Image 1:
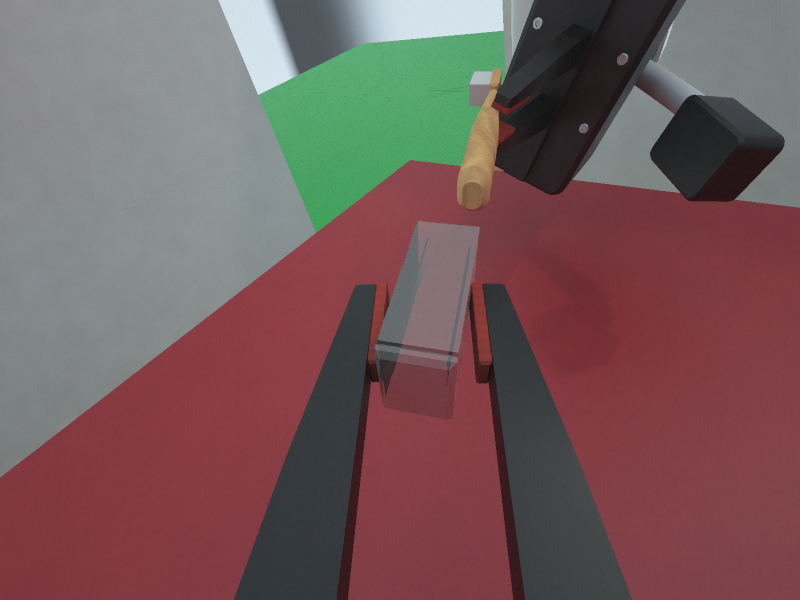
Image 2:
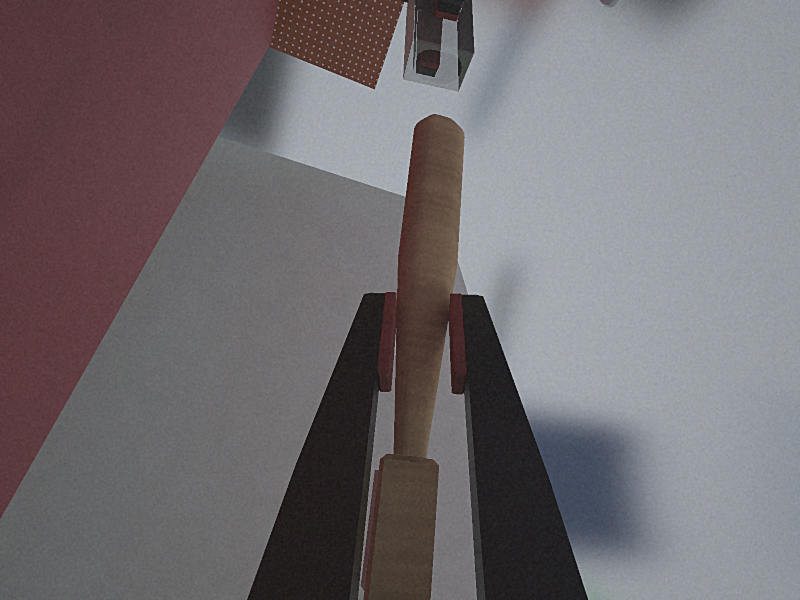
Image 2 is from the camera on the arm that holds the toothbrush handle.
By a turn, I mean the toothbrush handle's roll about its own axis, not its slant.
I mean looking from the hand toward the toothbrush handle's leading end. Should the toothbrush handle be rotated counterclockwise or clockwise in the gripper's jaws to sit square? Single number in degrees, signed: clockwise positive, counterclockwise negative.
-17

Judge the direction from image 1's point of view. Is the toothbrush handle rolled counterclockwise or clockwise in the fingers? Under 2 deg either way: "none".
counterclockwise
